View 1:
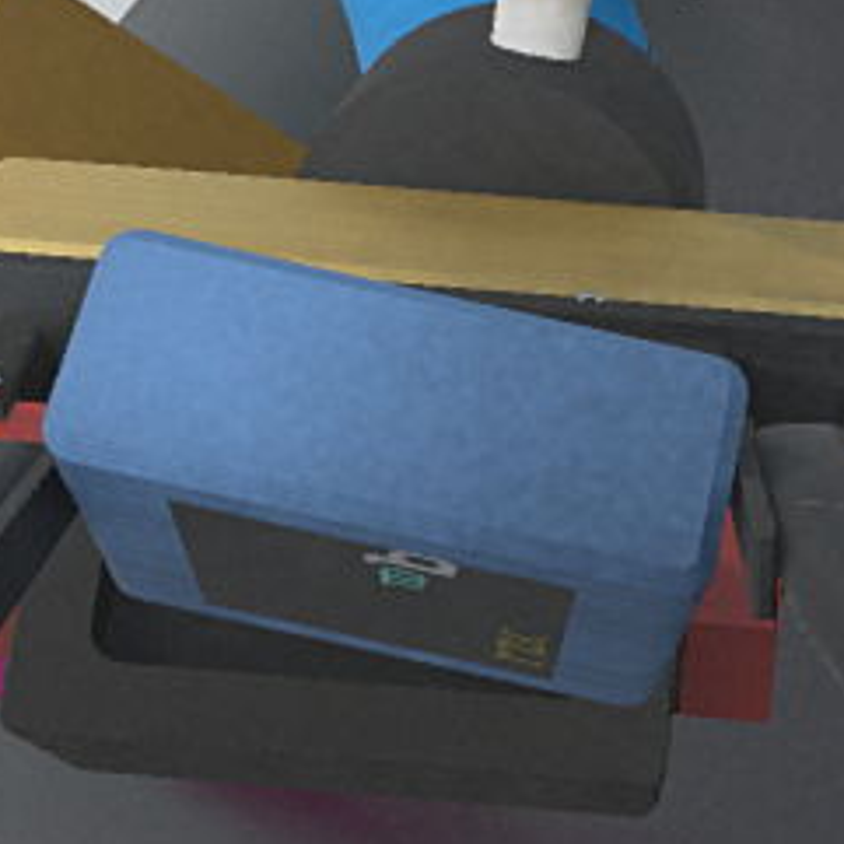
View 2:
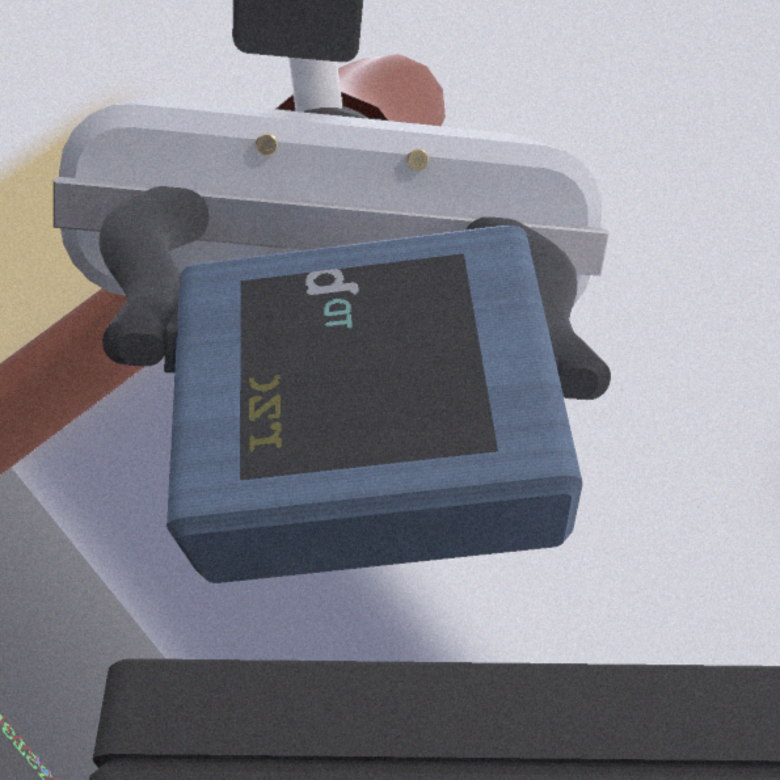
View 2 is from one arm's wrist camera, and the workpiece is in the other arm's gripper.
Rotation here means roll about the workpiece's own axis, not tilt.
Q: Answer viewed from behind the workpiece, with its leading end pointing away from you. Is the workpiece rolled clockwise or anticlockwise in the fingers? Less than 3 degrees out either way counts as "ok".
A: Clockwise
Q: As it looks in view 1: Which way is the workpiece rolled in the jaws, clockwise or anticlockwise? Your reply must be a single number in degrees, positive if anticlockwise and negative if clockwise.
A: -12.8
